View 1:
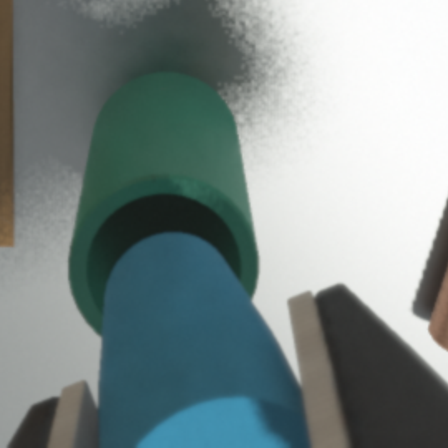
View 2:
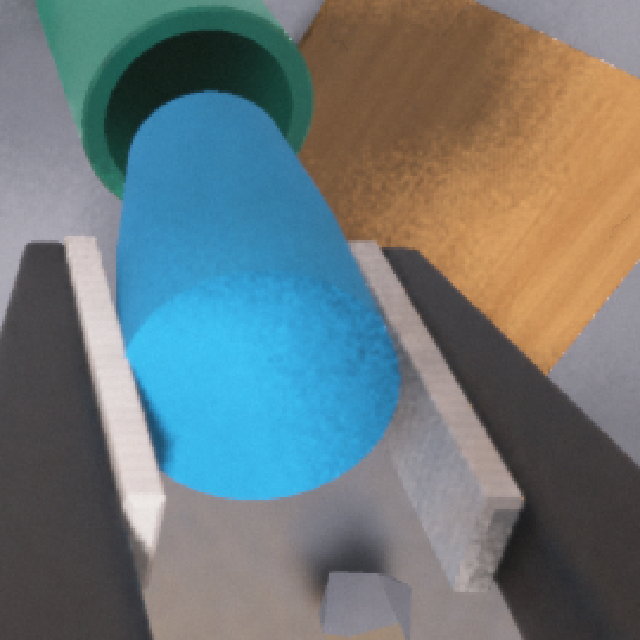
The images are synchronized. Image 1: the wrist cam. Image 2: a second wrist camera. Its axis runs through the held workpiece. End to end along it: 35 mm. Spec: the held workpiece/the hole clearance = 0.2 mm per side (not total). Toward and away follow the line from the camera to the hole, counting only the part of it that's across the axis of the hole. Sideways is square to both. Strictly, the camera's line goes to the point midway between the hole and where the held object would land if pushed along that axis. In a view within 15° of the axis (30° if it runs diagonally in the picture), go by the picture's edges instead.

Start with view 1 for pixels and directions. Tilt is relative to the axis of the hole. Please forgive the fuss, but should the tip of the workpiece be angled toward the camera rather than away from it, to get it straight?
Yes

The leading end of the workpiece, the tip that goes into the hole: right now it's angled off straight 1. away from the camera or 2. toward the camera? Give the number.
1

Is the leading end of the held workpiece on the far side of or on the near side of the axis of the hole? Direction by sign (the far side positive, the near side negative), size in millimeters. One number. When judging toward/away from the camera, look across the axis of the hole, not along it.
-1.1

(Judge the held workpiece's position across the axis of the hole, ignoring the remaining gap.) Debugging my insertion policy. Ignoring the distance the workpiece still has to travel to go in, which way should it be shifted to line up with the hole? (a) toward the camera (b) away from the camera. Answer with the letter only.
b

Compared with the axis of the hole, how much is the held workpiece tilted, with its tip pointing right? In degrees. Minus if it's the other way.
-7

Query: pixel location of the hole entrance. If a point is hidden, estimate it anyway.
(163, 268)

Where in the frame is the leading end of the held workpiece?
(169, 296)

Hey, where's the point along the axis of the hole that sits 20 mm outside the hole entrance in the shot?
(162, 371)

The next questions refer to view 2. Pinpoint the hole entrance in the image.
(198, 118)

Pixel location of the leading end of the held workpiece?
(206, 163)

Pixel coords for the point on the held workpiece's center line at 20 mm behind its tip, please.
(231, 276)

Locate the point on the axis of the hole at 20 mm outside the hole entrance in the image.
(252, 220)

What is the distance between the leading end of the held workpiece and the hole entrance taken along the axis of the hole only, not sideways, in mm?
8.1

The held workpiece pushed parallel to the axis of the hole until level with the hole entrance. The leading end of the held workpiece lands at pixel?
(186, 125)

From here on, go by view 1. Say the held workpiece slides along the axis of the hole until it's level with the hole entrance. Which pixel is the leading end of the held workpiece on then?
(169, 259)

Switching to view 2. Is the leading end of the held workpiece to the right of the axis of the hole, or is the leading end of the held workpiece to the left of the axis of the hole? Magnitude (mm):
1.2 mm left

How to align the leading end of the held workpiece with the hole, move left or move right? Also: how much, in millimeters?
1.2 mm right

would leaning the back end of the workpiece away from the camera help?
yes

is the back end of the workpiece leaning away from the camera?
no
